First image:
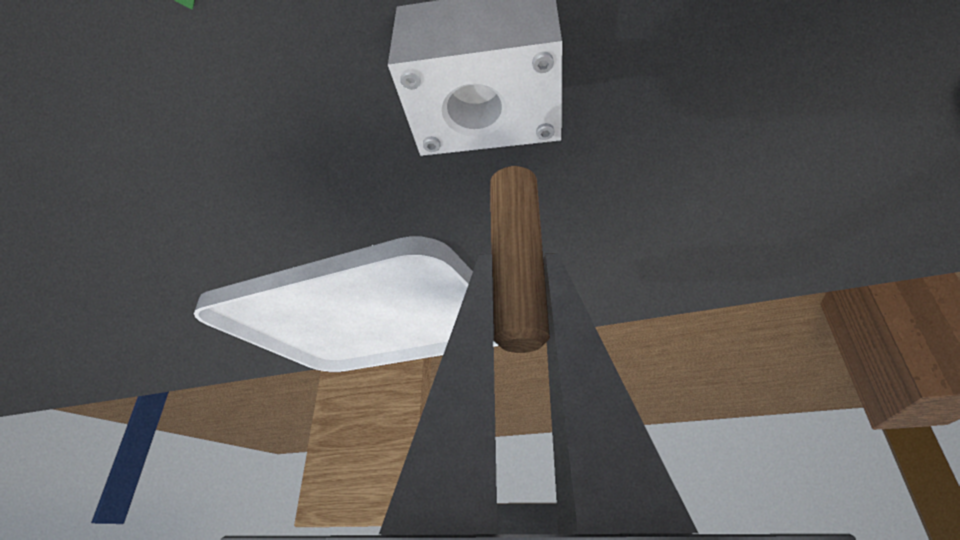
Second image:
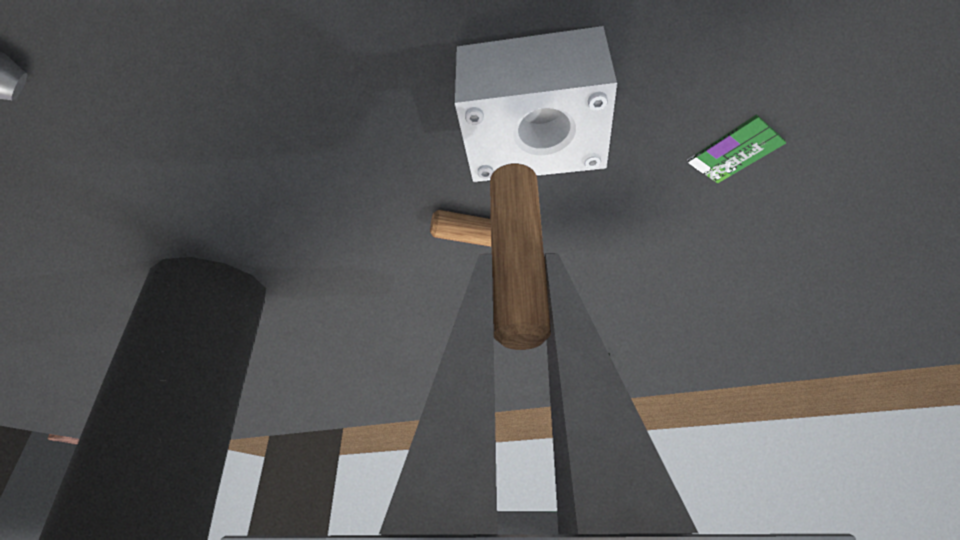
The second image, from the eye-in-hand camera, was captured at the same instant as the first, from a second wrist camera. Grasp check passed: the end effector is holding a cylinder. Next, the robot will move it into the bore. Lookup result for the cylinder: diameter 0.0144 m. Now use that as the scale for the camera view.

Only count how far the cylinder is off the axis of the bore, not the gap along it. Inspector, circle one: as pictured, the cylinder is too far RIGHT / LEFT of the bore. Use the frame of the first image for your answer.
Right
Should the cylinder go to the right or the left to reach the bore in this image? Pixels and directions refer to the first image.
The left
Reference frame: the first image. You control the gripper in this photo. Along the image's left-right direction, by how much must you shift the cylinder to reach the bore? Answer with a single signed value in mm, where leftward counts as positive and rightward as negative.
+11.9 mm
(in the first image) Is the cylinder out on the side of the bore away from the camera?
Yes
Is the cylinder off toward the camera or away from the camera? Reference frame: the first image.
away from the camera
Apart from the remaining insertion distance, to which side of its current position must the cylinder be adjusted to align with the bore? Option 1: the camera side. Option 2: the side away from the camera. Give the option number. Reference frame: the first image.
1
